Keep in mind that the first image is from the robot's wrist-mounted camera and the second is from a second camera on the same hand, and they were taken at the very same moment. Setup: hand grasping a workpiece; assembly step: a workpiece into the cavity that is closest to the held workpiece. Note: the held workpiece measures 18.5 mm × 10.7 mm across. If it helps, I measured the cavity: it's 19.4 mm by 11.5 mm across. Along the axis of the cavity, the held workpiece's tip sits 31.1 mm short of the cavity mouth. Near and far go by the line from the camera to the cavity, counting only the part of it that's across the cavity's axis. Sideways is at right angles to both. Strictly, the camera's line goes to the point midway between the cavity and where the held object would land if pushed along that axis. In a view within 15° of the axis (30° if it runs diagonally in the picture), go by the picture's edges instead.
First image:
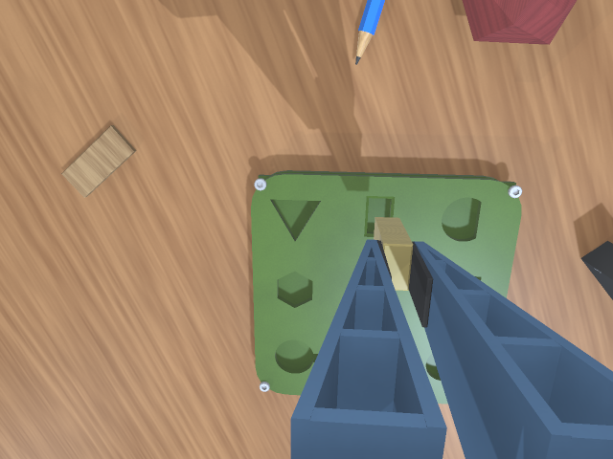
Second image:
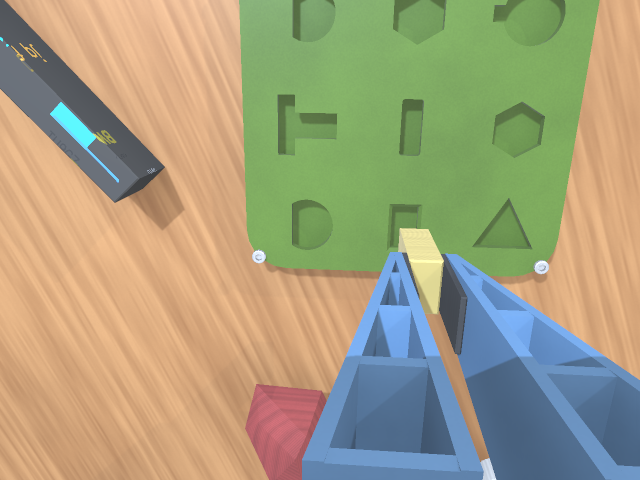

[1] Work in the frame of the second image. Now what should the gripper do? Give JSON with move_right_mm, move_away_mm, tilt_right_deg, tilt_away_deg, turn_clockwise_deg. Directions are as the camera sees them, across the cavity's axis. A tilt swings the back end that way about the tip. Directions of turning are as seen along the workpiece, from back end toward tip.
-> {"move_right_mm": -0.1, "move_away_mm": 0.1, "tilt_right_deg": 0, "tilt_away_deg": 0, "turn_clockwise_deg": 0}
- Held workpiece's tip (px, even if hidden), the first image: [385, 236]
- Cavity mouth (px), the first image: [379, 217]
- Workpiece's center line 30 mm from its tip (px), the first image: [394, 262]
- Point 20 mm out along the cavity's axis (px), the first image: [383, 228]
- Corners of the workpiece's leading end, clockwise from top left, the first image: [376, 218], [397, 218], [394, 255], [373, 254]
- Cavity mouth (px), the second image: [404, 228]
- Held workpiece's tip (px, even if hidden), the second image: [412, 251]
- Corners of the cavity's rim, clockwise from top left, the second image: [392, 207], [418, 207], [415, 249], [390, 248]
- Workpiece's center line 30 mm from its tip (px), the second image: [422, 281]
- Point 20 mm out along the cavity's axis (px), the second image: [408, 242]
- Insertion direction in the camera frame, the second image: [0.07, -0.31, 0.95]
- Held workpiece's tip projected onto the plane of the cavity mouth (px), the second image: [404, 228]
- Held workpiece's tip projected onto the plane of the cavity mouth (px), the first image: [379, 217]
